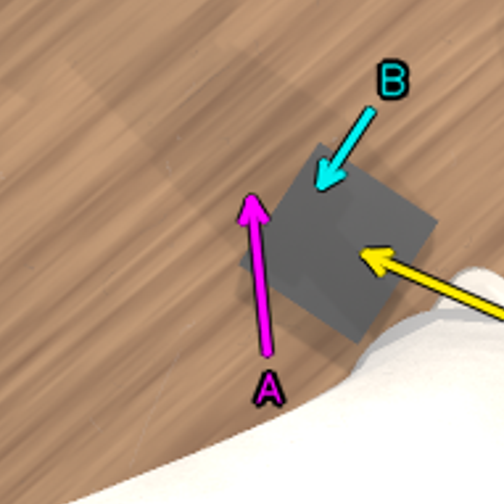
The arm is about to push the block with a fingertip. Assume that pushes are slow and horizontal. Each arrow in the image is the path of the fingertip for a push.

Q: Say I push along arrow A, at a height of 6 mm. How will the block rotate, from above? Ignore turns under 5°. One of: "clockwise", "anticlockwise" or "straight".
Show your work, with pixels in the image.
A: The push goes from (267, 353) to (251, 199).
In the image, it goes mostly up.
The center of mass is at (339, 241).
The push's line passes left of the center of mass.
Pushing up, left of the center of mass, turns it clockwise.
Answer: clockwise
